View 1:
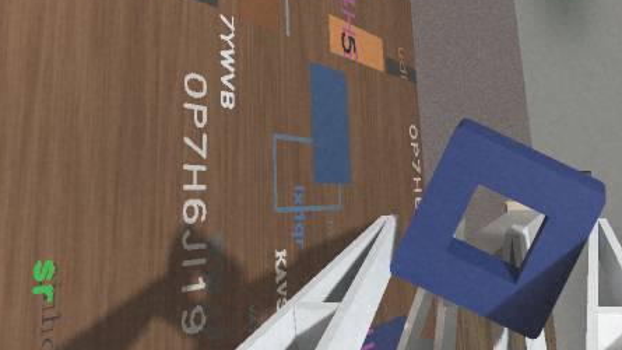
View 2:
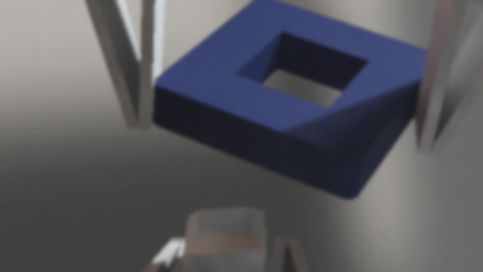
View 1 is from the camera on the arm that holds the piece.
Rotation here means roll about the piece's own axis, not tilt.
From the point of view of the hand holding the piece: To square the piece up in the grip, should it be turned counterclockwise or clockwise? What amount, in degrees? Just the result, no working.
counterclockwise, 25°
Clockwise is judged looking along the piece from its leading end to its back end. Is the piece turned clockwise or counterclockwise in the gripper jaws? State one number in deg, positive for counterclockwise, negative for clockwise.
25
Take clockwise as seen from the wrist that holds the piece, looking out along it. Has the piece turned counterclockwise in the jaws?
no
